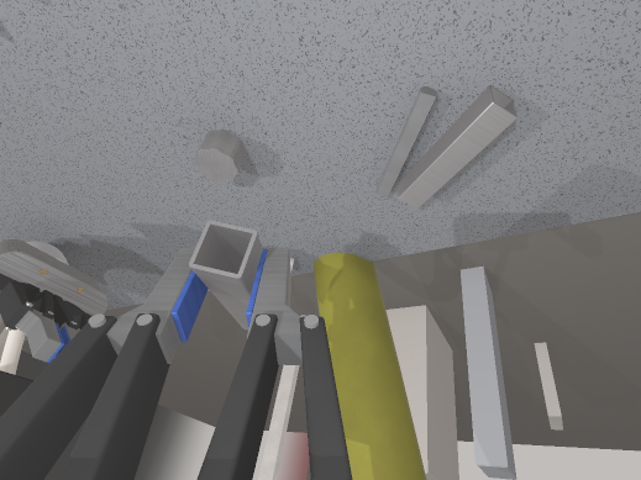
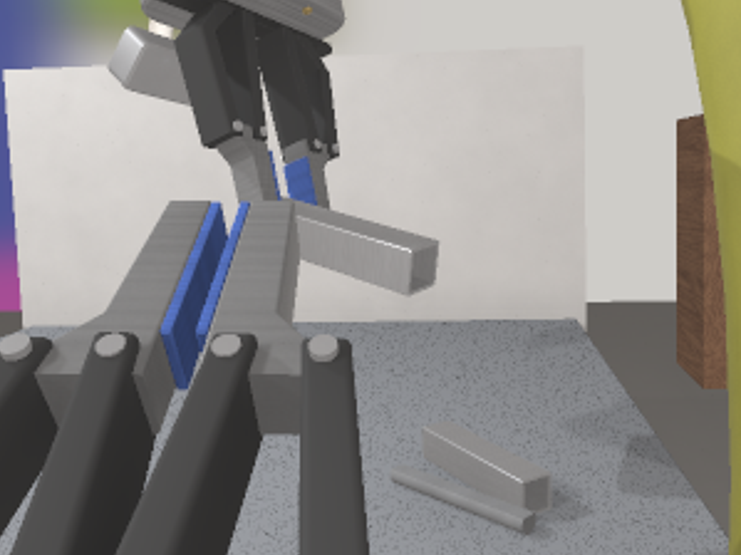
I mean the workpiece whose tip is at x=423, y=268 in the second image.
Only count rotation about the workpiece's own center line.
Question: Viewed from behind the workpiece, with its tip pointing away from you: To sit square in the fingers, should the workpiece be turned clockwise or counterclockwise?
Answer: counterclockwise
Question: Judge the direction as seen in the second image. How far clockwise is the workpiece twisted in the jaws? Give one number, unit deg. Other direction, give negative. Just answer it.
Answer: -14
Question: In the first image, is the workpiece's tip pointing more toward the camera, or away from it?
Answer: away
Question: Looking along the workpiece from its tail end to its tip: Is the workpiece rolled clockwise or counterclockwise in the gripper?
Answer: clockwise
